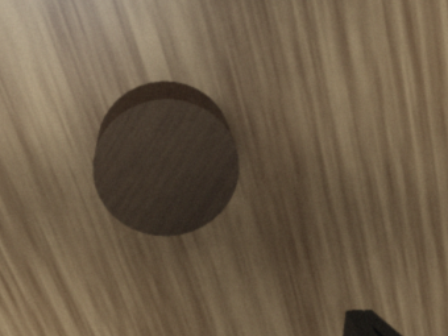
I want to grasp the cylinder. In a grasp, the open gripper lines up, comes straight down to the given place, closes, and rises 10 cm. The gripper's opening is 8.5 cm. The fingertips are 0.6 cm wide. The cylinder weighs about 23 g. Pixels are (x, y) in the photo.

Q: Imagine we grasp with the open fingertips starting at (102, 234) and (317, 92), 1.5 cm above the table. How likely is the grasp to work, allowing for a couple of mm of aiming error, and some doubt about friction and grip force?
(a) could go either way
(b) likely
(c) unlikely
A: a
